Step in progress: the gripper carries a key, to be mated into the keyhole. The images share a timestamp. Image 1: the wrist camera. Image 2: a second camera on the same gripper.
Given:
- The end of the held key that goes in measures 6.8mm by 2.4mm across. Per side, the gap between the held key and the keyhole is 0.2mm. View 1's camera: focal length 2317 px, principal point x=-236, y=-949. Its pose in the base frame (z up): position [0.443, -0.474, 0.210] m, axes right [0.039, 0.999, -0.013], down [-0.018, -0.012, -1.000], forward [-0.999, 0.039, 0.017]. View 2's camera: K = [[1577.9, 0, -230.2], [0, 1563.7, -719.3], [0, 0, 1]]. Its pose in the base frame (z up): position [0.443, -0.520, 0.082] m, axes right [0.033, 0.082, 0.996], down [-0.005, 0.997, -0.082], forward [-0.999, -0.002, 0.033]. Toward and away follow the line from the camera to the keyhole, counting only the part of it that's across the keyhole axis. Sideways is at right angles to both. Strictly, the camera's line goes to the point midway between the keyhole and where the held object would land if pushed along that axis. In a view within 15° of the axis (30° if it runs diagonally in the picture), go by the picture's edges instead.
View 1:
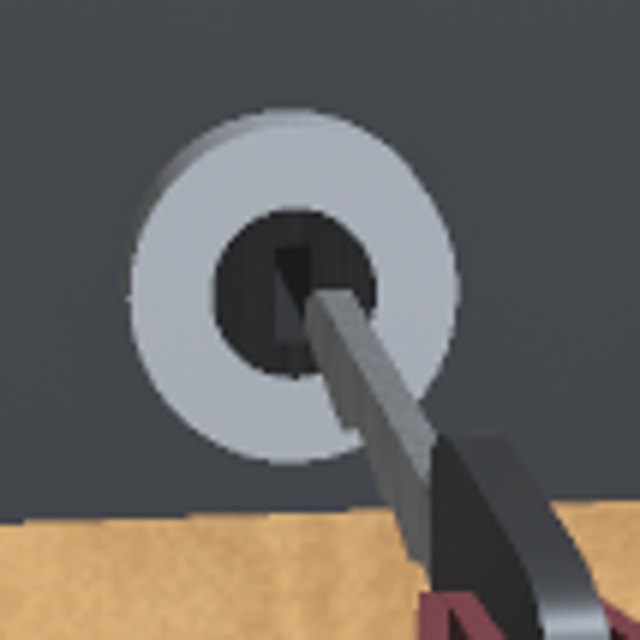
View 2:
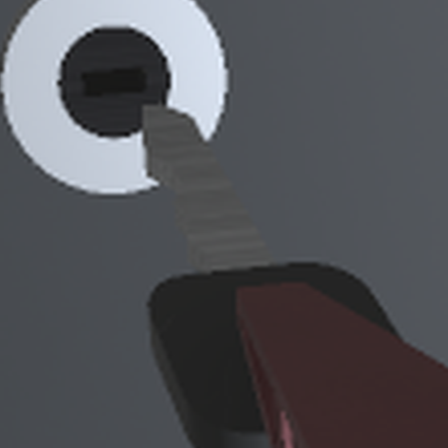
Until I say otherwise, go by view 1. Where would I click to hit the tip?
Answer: x=321, y=315

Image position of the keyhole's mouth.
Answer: x=294, y=293

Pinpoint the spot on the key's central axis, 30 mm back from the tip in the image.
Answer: x=466, y=577

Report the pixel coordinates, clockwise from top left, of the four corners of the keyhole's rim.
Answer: x=274, y=246, x=311, y=244, x=313, y=340, x=276, y=341

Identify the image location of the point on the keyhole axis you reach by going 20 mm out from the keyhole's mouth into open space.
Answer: x=373, y=446

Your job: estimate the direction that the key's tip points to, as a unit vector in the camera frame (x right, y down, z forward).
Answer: [-0.05, 0.02, 1.00]

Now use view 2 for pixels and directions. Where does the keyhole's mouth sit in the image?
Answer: x=114, y=81

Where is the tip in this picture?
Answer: x=153, y=115

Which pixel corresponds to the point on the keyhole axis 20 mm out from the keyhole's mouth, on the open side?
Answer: x=165, y=182

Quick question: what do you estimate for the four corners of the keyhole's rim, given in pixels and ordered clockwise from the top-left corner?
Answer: x=81, y=72, x=145, y=66, x=147, y=91, x=83, y=97

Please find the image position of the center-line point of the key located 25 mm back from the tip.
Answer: x=230, y=261

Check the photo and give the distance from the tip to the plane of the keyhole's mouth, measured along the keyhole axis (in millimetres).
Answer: 7.6 mm

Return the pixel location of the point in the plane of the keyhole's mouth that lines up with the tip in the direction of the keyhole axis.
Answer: x=134, y=80

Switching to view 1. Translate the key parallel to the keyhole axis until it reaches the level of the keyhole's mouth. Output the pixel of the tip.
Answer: x=293, y=262

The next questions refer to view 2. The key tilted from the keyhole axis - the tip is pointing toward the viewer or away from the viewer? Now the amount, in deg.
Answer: Toward, 1 deg

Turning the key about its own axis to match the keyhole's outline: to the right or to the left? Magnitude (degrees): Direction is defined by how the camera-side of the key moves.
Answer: 0 deg

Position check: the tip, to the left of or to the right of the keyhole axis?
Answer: Right

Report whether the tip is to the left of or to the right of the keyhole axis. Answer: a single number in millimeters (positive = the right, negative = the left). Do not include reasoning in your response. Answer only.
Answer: +2.1

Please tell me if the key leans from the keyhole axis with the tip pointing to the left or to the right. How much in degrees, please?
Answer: 0 deg

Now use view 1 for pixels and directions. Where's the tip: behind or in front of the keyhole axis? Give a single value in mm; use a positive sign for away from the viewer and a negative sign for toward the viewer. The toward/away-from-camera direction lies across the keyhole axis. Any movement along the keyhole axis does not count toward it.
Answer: -2.0

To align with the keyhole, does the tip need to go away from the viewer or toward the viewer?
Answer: Away
